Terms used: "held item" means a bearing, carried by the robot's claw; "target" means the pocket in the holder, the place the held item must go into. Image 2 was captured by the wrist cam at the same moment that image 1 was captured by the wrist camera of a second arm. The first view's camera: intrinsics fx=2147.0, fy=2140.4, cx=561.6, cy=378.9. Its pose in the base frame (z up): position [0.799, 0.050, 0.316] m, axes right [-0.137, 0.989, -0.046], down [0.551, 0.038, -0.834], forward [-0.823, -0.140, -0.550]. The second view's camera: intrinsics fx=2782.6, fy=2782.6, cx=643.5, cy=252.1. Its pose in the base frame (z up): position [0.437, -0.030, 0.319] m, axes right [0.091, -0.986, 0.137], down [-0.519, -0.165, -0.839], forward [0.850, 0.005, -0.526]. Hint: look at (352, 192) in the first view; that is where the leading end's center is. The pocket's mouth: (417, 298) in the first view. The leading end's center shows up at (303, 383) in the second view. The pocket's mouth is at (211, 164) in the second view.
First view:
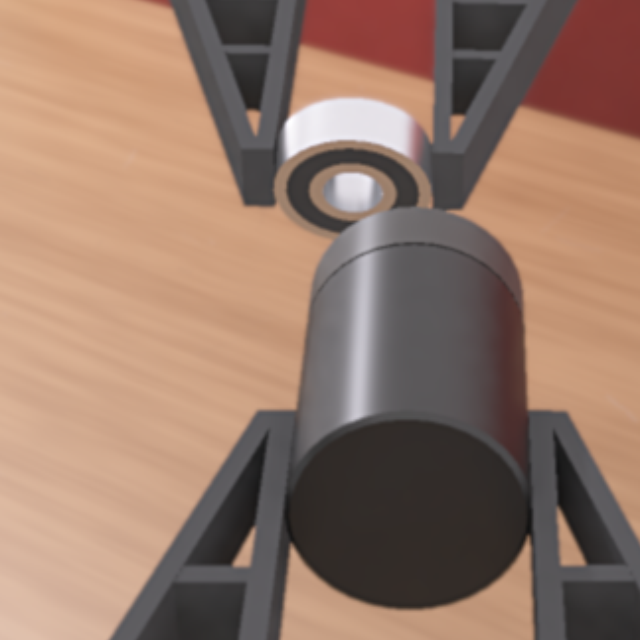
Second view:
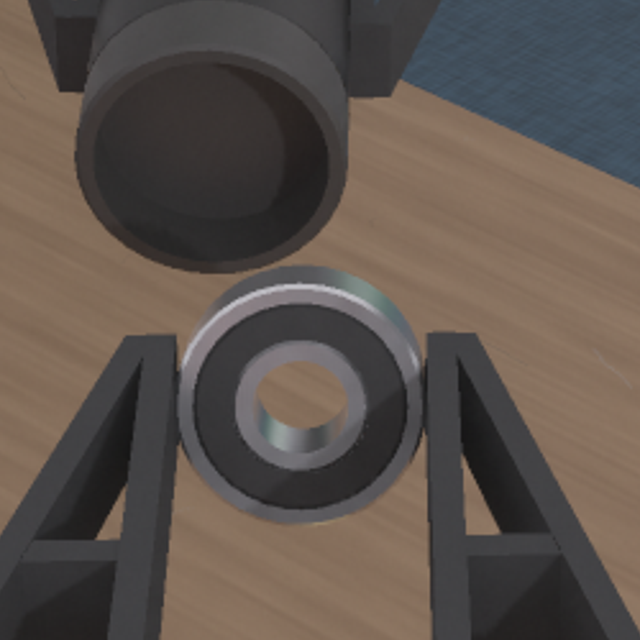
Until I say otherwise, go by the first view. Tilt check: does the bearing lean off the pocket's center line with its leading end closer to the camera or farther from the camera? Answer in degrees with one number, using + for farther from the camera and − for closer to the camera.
21
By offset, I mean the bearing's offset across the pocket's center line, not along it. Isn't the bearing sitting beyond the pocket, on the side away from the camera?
Yes
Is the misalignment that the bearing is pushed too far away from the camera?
Yes
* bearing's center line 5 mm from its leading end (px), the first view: (354, 158)
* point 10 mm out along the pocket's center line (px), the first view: (419, 249)
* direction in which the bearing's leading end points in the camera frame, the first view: [0.01, 0.81, -0.59]
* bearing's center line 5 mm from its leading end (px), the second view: (301, 402)
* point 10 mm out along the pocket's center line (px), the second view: (205, 234)
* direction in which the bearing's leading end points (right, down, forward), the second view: [-0.09, -0.21, 0.97]
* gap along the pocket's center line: 26 mm
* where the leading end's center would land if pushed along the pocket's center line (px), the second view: (310, 186)
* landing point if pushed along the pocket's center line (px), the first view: (340, 315)
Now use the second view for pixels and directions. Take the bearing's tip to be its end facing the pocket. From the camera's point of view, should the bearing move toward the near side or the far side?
Toward the near side.
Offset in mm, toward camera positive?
-1 mm
